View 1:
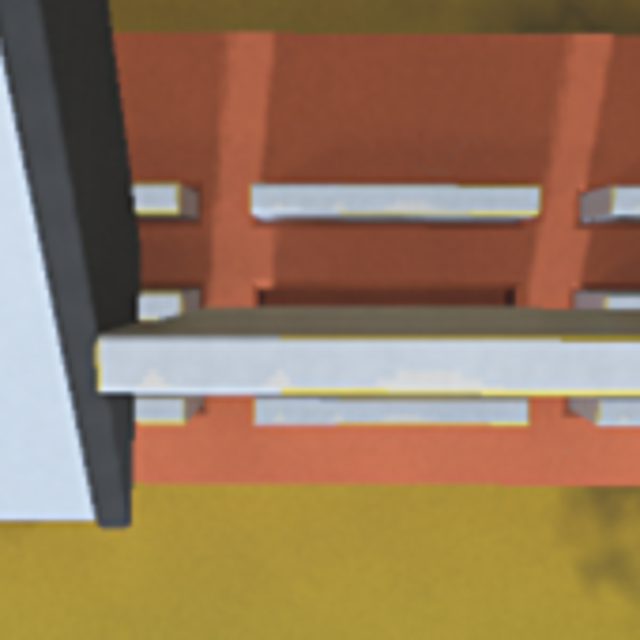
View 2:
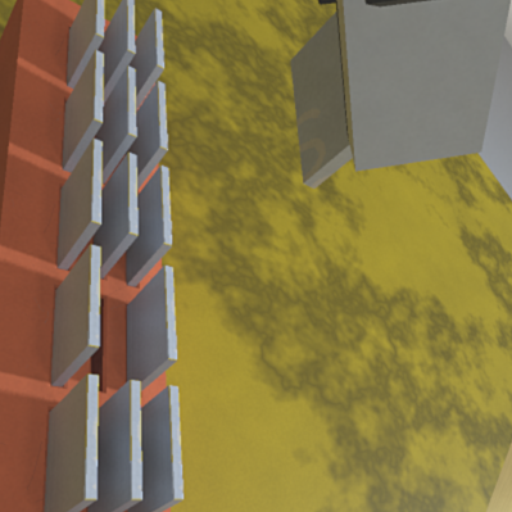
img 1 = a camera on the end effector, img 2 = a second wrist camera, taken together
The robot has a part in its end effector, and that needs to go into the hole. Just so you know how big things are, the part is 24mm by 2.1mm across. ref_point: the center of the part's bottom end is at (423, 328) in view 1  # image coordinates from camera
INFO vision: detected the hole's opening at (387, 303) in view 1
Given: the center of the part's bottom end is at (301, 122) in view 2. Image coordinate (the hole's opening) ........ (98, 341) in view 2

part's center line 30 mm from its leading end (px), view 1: (400, 361)
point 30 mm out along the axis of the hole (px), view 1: (397, 310)
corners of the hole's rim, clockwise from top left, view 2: (93, 295), (104, 297), (103, 390), (91, 389)
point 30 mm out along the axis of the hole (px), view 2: (157, 277)
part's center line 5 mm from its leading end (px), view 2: (321, 103)
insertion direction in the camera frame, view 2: [-0.68, 0.42, 0.59]
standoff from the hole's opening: 78 mm
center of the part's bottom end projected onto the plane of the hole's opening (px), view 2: (98, 341)
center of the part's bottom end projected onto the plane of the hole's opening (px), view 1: (387, 302)

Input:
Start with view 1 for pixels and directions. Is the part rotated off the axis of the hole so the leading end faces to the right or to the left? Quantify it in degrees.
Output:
right, 4°

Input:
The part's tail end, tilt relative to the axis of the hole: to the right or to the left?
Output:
left

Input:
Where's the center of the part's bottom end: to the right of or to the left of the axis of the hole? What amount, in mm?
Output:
0 mm

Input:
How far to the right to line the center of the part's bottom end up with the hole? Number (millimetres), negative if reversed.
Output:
0

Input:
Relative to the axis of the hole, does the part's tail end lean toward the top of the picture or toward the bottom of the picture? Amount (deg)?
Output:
down, 1°

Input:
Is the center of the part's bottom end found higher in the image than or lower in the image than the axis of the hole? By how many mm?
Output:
0 mm

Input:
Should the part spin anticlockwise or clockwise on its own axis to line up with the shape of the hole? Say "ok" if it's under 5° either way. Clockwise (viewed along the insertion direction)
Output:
ok
